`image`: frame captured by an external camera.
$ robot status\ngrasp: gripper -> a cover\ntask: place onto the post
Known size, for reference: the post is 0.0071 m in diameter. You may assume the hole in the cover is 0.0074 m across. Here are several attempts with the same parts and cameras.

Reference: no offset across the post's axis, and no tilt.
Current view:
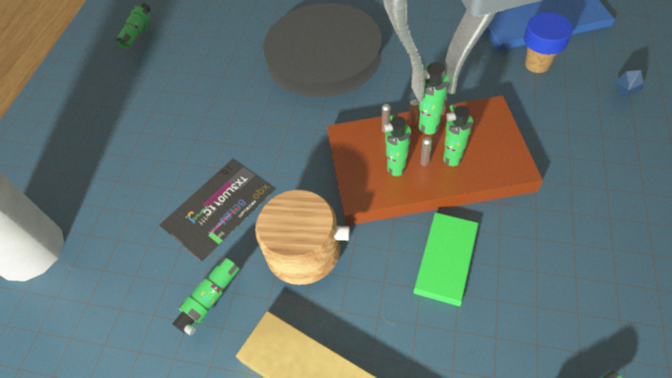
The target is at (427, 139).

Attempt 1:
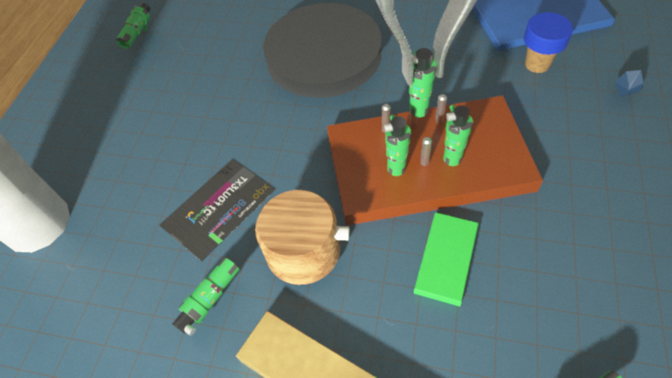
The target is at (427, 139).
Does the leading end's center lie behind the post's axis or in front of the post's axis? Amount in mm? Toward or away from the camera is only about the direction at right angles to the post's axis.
Behind, 24 mm
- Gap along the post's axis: 5 mm
